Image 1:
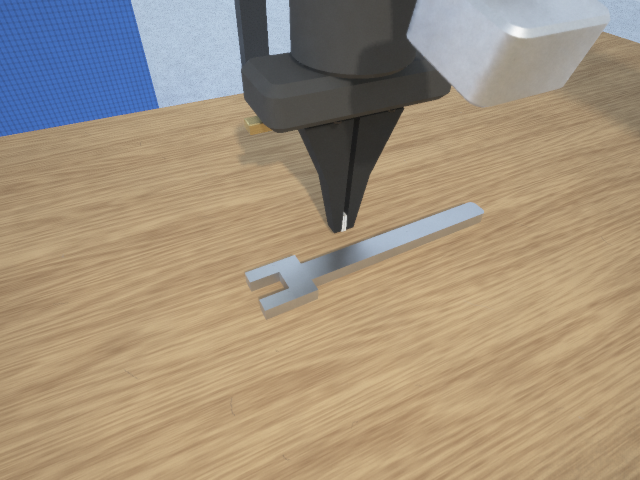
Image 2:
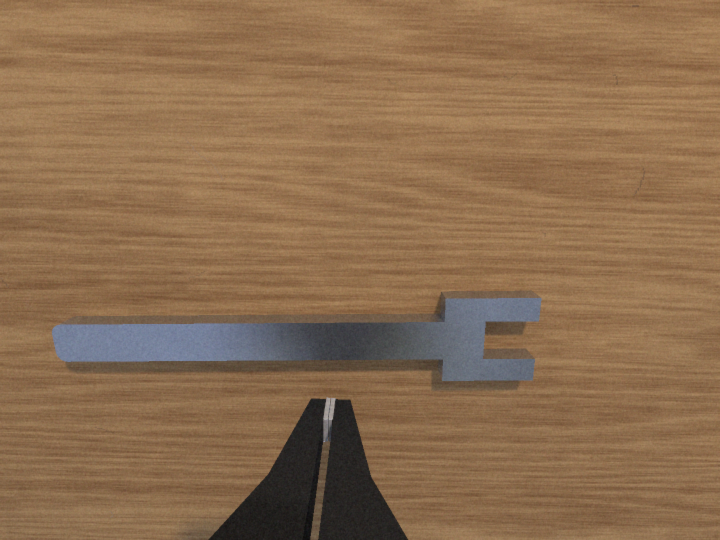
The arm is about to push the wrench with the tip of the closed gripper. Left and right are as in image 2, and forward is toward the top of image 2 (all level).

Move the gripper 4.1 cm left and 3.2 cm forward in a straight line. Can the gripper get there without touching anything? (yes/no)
no
